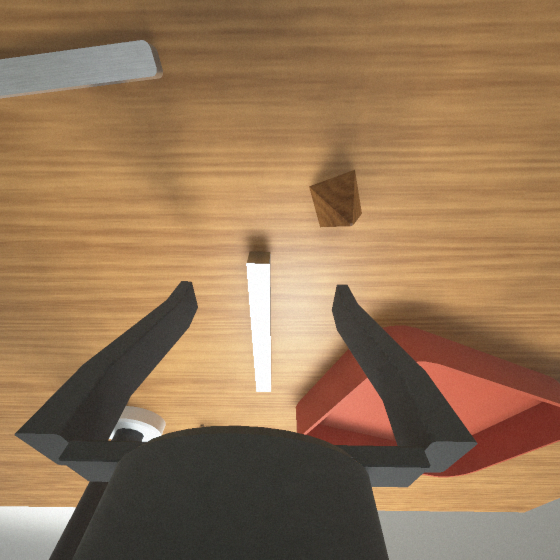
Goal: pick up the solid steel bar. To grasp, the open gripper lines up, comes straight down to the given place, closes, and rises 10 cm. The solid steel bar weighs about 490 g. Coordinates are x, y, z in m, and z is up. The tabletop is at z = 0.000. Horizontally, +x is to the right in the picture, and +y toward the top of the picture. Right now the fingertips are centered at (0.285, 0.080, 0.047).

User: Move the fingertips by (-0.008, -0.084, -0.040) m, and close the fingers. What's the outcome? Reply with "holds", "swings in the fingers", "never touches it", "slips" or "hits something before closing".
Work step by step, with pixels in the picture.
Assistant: Open fingertips: (216, 333) and (309, 335)
Their height above the table: 0.007 m
Way in: clear.
The fingers overlap it by 0.013 m from their tips.
Width at the pads: 0.017 m
Once gripped, the pads press on it head-on.
Weight: about 490 g
Center of mass: (262, 334), 0.003 m horizontally from the middle of where it's gripped
The pads can hold that.
Answer: holds

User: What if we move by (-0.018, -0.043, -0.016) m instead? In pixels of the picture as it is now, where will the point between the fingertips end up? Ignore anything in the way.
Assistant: (246, 323)

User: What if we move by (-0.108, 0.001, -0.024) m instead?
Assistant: (128, 275)
